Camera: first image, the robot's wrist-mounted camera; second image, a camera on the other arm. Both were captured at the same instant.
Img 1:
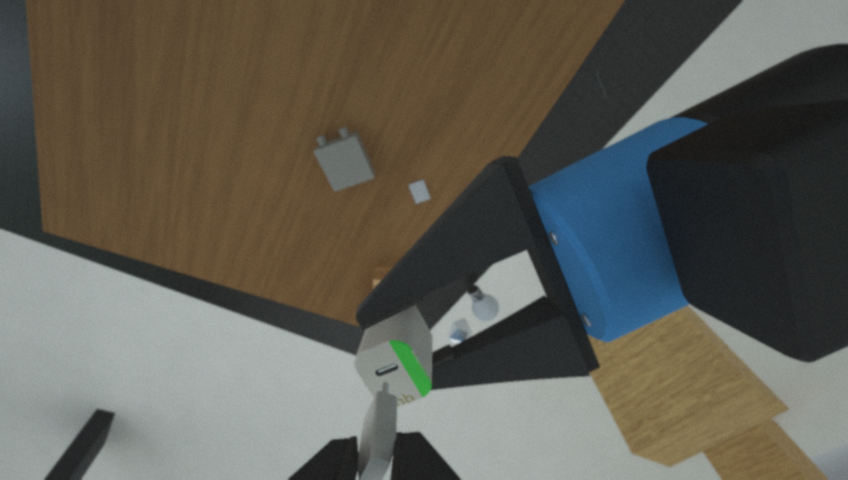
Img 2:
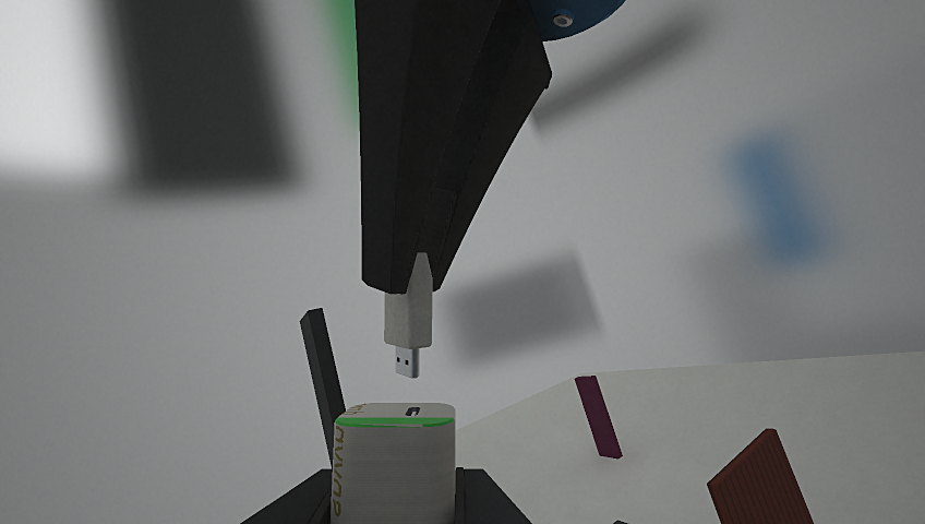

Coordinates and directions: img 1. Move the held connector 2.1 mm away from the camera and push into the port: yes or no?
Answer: No. That move goes the wrong way. Tilt the held connector's rear end 4° left and 4° away from the camera, pivoting on its tip. Turn it 40° clockwise, as seen from its rear end. Move the held connector 2.1 mm towards the camera. Then slide it straight in.
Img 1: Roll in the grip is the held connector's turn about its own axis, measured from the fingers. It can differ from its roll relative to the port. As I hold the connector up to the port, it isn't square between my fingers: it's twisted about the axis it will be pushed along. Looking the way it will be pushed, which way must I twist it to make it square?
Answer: Counterclockwise
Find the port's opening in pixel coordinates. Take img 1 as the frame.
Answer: (386, 369)
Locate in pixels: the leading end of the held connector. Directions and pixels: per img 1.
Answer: (382, 392)
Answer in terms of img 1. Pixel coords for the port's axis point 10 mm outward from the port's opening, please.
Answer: (382, 391)
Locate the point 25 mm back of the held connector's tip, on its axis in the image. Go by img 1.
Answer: (375, 460)
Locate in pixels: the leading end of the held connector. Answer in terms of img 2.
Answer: (407, 374)
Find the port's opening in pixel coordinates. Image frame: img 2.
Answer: (413, 411)
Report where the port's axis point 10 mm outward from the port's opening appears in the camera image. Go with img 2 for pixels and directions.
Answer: (413, 366)
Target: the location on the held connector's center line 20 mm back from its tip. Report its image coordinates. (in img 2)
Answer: (408, 289)
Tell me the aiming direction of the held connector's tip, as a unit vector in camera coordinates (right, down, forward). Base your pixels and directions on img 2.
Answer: [-0.01, 1.00, -0.04]
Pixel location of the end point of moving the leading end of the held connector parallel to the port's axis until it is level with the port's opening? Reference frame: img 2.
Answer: (406, 410)
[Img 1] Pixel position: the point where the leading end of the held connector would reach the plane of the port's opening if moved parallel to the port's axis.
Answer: (385, 375)
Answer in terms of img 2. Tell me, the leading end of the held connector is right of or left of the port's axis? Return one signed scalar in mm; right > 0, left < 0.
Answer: -1.5
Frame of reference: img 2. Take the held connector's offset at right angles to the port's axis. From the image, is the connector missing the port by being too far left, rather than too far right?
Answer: Yes
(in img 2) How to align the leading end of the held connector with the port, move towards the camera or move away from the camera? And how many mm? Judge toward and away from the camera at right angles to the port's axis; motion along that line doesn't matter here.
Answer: Towards, 1.5 mm
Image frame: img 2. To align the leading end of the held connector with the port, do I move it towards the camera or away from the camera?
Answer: Towards
